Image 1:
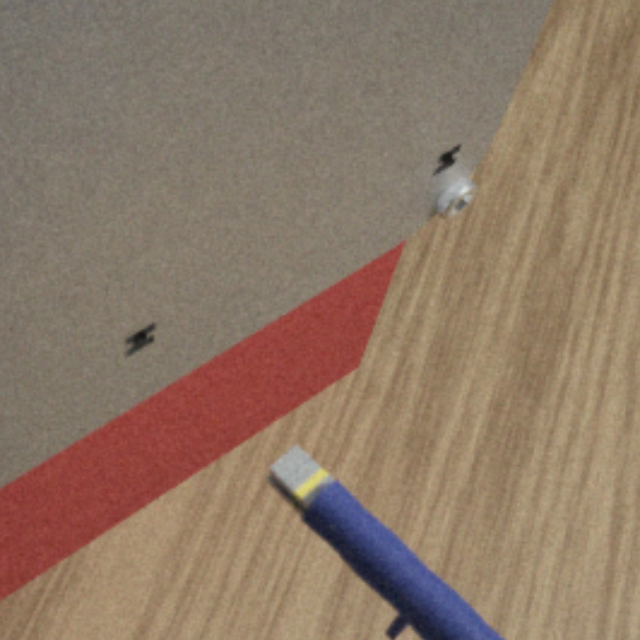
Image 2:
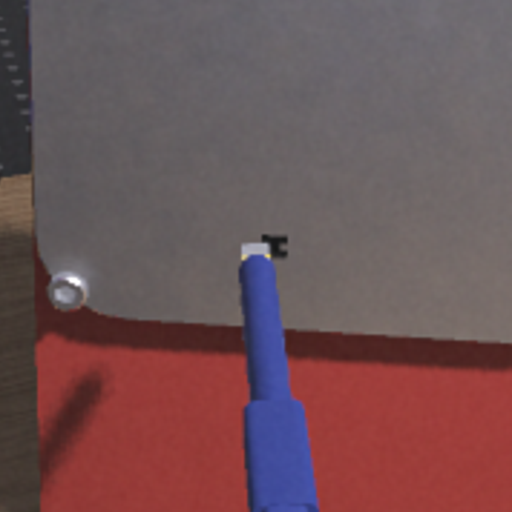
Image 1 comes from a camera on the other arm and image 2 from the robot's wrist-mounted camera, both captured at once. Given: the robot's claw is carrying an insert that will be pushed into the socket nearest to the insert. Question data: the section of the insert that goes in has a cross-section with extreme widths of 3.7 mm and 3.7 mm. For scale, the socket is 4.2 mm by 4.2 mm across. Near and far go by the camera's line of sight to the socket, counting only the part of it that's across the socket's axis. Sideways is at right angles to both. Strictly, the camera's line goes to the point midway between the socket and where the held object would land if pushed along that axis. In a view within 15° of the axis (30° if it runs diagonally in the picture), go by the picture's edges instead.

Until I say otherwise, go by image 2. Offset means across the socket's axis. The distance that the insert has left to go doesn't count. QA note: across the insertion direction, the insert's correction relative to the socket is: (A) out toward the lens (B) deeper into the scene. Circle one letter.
B
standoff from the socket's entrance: 26.0 mm
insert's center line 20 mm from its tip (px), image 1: (442, 618)
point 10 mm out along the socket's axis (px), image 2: (272, 277)
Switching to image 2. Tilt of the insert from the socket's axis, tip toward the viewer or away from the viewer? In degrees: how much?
toward, 2 degrees
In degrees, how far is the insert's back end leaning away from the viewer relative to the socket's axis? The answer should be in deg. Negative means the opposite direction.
2
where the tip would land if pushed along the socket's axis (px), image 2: (262, 174)
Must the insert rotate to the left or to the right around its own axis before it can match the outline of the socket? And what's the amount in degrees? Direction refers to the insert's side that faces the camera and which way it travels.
Hard to tell from this view: somewhere between 4 degrees left and 29 degrees right. I'd look again from closer, or from another side.
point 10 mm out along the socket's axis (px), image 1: (191, 399)
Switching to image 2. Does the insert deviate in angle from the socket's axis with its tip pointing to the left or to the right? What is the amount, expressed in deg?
left, 6 degrees
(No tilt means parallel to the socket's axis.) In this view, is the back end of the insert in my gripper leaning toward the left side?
No
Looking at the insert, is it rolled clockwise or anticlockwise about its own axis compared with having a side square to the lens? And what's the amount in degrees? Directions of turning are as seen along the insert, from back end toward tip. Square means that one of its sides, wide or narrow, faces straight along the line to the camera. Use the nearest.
Hard to tell from this view: probably between 10 degrees clockwise and 24 degrees anticlockwise. I'd look again from closer, or from another side.
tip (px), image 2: (254, 254)
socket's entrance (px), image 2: (274, 247)
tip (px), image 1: (280, 463)
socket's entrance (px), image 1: (140, 340)
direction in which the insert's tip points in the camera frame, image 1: [-0.65, -0.63, 0.43]
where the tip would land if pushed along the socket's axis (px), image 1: (125, 286)
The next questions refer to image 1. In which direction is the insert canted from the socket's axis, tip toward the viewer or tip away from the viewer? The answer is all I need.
toward
